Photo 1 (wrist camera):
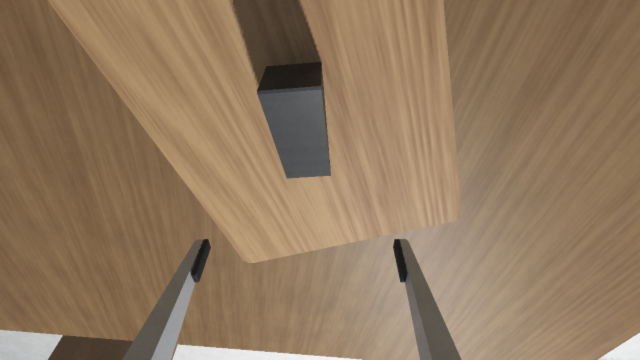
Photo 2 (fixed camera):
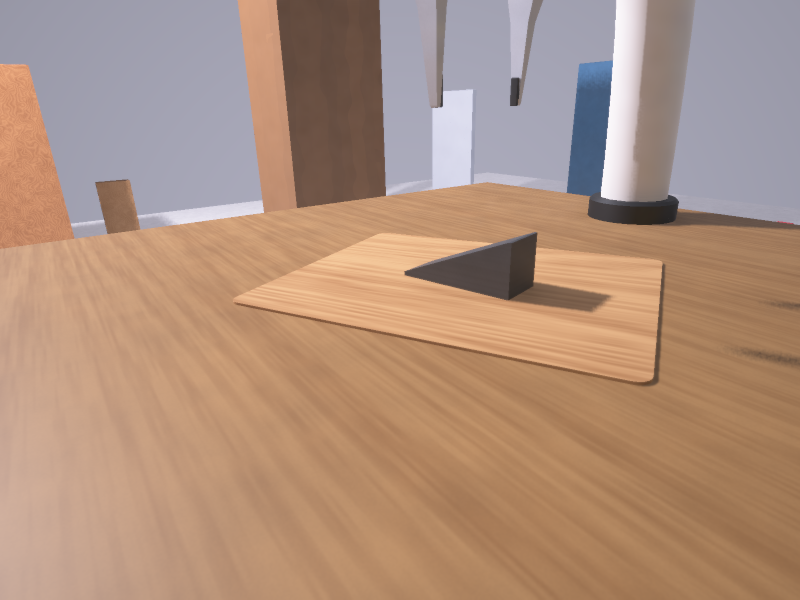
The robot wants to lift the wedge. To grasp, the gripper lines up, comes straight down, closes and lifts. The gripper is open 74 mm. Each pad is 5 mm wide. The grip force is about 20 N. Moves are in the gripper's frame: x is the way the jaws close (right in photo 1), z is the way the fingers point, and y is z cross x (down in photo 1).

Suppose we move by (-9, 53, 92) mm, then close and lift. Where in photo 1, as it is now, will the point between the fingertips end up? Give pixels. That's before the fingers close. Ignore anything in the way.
(299, 193)

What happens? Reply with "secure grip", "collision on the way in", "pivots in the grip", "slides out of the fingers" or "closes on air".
closes on air

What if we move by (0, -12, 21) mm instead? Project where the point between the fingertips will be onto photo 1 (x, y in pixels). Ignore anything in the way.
(302, 185)

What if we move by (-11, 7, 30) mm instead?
(282, 205)
